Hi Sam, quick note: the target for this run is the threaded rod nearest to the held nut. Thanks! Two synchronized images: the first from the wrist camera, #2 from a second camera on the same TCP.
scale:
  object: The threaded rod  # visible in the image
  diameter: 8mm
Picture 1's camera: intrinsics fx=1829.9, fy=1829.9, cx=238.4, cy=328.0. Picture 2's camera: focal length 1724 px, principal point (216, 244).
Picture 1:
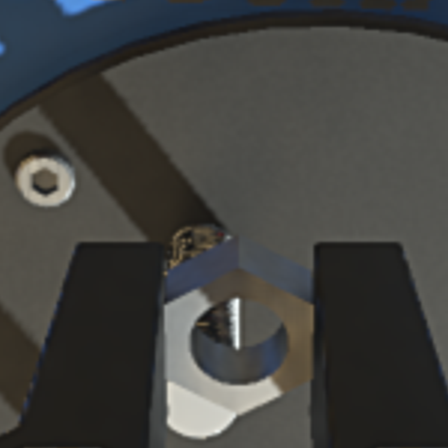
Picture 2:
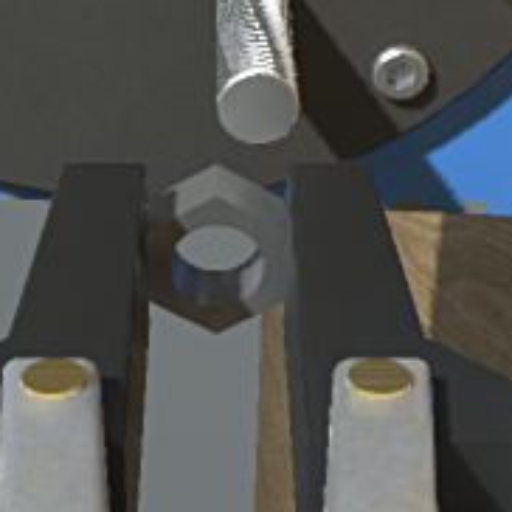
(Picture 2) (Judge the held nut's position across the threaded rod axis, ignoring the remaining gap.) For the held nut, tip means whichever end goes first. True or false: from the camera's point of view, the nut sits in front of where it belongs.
False

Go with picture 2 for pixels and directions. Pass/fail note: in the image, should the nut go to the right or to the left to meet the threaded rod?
To the right

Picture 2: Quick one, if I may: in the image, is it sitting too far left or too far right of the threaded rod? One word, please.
left
